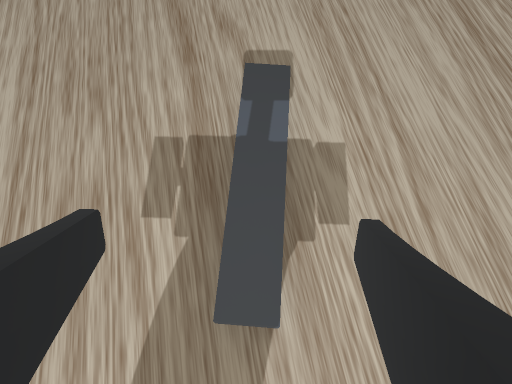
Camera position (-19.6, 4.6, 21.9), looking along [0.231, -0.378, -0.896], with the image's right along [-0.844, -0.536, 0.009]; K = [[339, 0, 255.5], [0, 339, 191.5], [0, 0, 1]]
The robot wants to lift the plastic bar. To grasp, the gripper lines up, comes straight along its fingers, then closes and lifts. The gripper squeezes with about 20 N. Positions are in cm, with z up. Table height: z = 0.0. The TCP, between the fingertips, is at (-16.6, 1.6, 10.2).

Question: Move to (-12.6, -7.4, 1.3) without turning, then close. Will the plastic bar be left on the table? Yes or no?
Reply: No

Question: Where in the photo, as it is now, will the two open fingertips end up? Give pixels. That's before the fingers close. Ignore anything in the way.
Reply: (198, 144) and (324, 148)

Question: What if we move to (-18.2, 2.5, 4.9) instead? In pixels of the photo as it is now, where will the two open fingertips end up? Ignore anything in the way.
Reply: (156, 297) and (348, 304)

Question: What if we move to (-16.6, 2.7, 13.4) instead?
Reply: (24, 222) and (371, 234)
